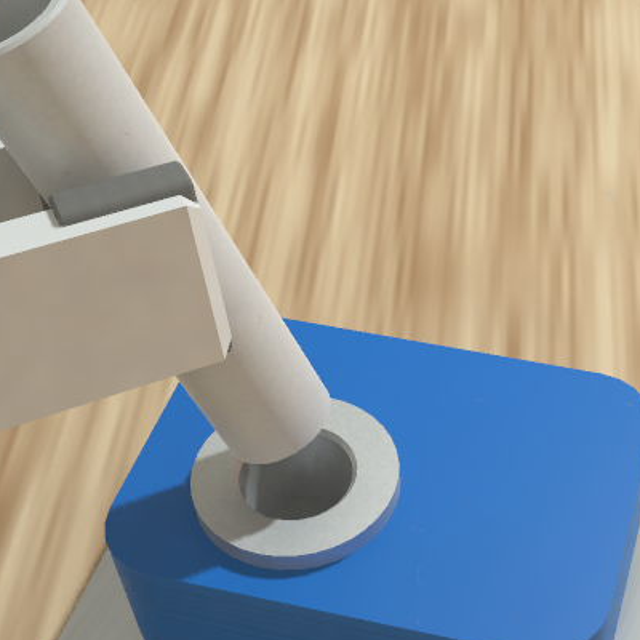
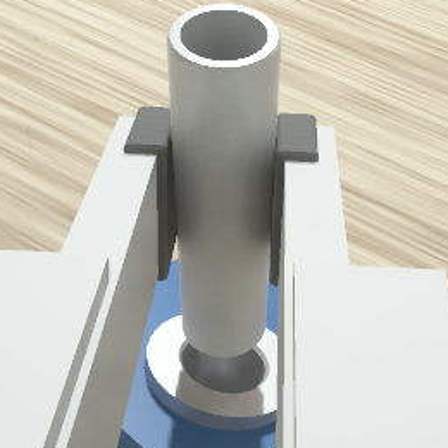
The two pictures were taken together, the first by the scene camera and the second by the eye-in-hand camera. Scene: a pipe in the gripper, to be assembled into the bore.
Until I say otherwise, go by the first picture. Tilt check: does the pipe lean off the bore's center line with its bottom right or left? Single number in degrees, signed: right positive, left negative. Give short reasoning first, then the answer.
Bottom at (279,420)
50 mm back along its center line: (104,165)
If it were straight, that would be at (227,155)
The difference has a component of 125.3 px left
At about 8.04 px/mm, that's 125.3 / 8.04 = 15.6 mm
Its top leans asin(15.6 / 50) = 18° that way, so its bottom points right
Answer: 18
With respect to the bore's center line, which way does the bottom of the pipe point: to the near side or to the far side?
near side
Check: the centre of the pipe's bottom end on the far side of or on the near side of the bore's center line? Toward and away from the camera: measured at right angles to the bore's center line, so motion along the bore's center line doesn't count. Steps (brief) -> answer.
The first picture: bottom at (279,420), bore at (295,471)
The second picture: bottom at (224,321), bore at (224,360)
Let g be the gap along the axis, d the offset away from the first picture's camera, and s the offset to the right in the first picture
s ≈ -0.9 mm
In the first picture it looks 8.2 mm out along the axis: 0.65 g + 0.76 d = 8.2
In the second picture it looks -2.1 mm across the axis (right is positive): -0.99 d + 0.1 s = -2.1
Solving: g = 10.2 mm, d = 2.0 mm
Answer: far side
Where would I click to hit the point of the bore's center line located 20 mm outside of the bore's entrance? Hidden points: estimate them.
(278,385)
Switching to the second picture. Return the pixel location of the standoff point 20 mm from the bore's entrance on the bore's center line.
(244,284)
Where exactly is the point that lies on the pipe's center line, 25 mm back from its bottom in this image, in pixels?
(224,241)
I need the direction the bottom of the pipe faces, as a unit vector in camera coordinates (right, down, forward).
[-0.04, 0.72, 0.69]
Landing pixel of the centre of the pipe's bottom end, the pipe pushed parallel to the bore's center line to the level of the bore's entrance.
(214,360)
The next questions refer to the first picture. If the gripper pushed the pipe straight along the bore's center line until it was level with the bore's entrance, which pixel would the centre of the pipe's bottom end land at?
(287,463)
